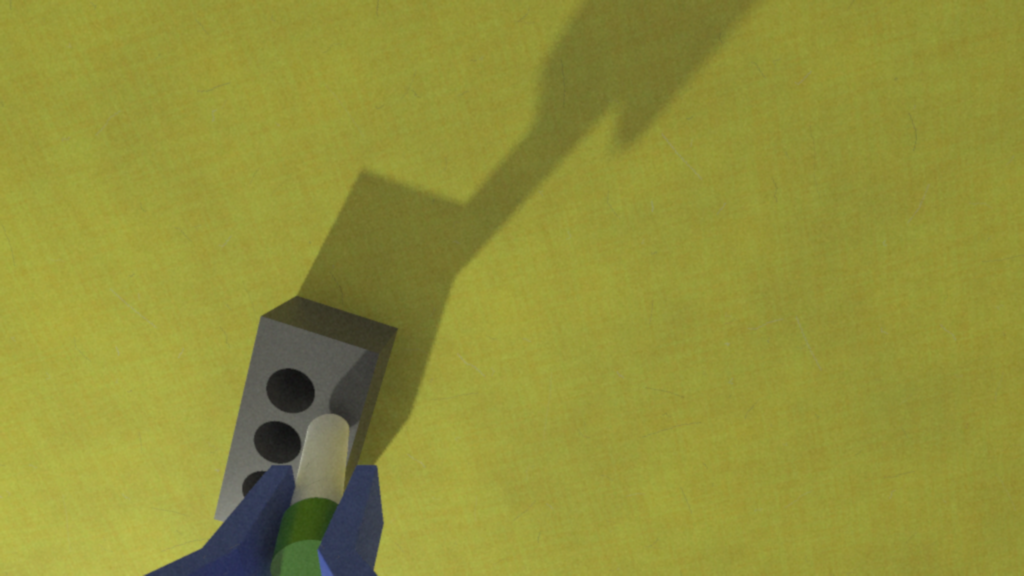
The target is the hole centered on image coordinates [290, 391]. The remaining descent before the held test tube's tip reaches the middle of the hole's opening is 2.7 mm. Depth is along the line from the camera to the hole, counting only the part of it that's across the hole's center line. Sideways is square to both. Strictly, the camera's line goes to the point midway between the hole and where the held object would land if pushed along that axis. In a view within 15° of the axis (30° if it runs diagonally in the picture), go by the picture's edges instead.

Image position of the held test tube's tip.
[328, 428]

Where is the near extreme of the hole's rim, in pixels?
[305, 373]

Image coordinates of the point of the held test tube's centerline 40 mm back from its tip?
[309, 550]

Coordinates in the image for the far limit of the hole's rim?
[276, 407]

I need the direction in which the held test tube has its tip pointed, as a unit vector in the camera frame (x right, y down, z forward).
[-0.24, -0.34, 0.91]

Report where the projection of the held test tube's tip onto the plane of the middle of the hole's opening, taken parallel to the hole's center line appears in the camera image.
[332, 423]

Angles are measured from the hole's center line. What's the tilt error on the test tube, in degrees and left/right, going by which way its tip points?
15° left

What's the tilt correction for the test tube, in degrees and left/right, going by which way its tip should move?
15° right
